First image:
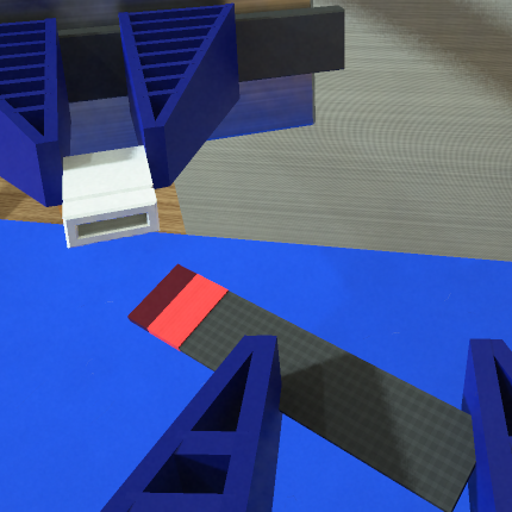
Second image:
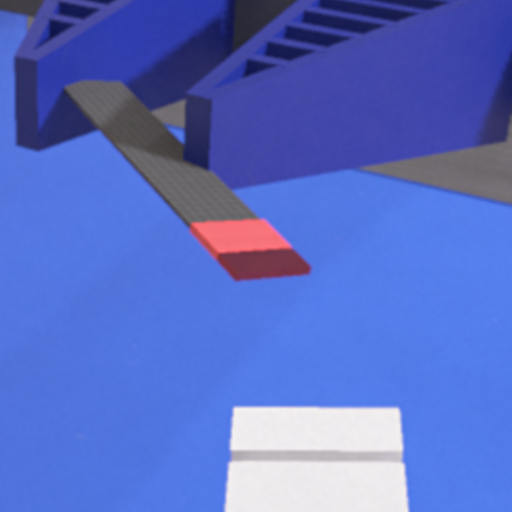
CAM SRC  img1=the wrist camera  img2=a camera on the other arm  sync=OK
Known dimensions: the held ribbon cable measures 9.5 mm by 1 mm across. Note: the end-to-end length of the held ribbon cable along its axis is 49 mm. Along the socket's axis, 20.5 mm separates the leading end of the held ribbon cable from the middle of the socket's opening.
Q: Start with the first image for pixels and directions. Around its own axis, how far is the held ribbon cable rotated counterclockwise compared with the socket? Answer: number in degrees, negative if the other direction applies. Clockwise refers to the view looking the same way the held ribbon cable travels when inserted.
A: +19.7
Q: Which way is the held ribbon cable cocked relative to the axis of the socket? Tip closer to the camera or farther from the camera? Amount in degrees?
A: 1.1° closer
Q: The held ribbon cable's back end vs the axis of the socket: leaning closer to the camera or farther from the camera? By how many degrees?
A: 1.1° farther
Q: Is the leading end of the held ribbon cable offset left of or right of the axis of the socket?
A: right
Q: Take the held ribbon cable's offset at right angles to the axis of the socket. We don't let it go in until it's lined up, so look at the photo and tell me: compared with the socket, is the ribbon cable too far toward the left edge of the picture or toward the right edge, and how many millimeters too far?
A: Toward the right edge, 4.3 mm
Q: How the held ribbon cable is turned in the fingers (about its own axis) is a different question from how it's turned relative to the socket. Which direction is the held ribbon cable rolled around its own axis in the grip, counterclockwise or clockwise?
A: counterclockwise
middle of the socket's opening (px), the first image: [112, 225]
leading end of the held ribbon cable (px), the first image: [154, 291]
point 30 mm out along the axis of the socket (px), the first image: [127, 347]
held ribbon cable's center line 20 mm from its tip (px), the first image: [262, 351]
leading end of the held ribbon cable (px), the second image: [274, 274]
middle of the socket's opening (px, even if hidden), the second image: [316, 428]
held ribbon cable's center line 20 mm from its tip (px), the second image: [185, 182]
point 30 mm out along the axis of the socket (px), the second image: [316, 221]
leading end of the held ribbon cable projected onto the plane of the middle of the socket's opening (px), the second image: [267, 424]
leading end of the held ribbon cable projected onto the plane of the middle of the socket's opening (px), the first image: [140, 218]
